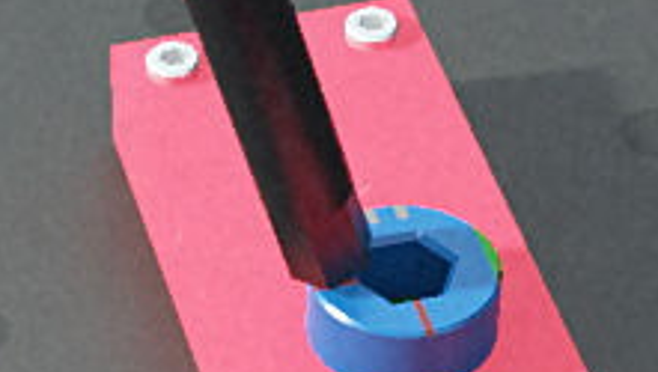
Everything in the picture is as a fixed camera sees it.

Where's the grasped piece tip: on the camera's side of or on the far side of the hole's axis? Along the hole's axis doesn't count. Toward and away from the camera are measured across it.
Camera's side

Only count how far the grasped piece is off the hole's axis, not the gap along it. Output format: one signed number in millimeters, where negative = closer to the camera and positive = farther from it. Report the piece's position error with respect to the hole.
-0.7

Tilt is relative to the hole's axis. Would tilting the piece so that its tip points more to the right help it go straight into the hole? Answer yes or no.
no

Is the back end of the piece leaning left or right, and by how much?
Left, 15.0°

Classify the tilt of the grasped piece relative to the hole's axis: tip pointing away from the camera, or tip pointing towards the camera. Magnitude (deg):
Away, 5.5°

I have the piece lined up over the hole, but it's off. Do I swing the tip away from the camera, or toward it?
Toward the camera.

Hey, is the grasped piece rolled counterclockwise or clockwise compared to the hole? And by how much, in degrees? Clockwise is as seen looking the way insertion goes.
Counterclockwise, 10.5°

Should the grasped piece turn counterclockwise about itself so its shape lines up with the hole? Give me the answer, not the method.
No

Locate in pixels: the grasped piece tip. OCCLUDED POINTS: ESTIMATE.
[332, 260]

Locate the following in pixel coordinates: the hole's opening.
[404, 267]

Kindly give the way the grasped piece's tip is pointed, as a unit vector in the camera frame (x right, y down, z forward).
[0.30, 0.60, 0.75]

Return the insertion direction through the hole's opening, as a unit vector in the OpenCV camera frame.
[0.03, 0.68, 0.73]

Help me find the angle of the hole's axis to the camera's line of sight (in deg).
47.3°

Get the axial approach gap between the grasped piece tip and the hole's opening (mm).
1.2 mm

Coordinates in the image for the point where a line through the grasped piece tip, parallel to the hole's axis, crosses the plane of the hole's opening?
[332, 269]

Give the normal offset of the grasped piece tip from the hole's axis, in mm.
7.0 mm
